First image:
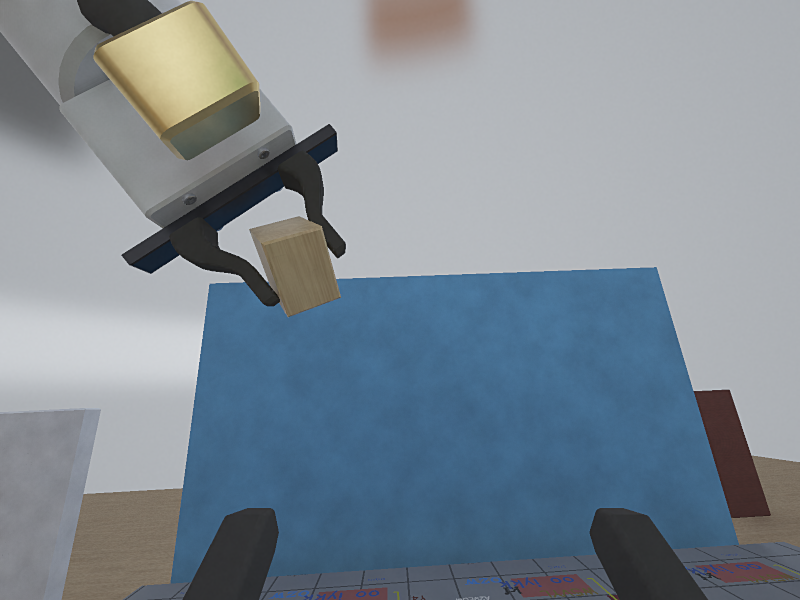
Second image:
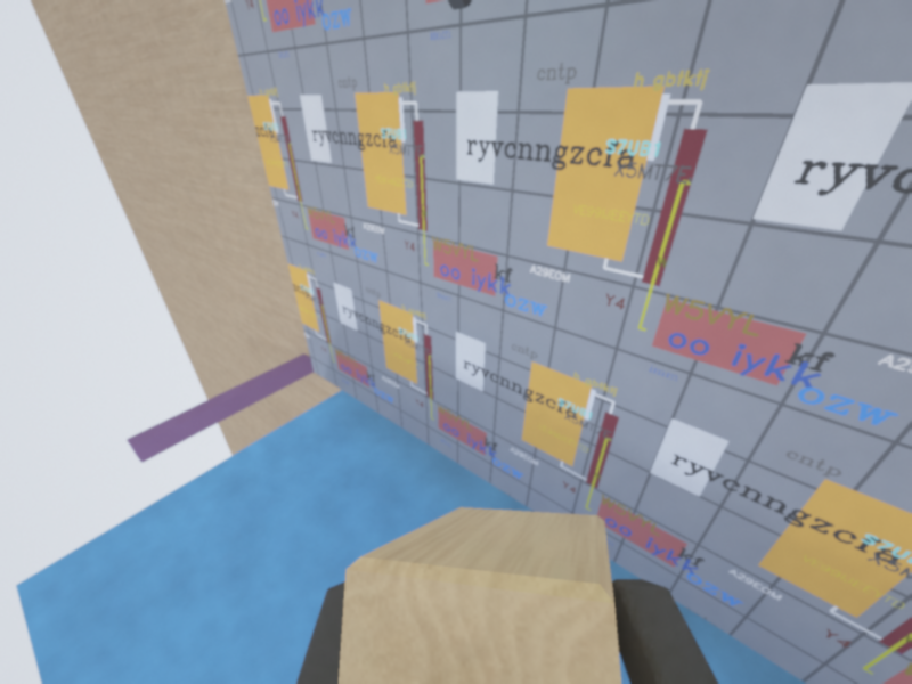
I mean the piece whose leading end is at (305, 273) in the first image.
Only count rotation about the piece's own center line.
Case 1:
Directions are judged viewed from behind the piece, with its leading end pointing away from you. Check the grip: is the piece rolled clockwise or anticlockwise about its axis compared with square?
anticlockwise
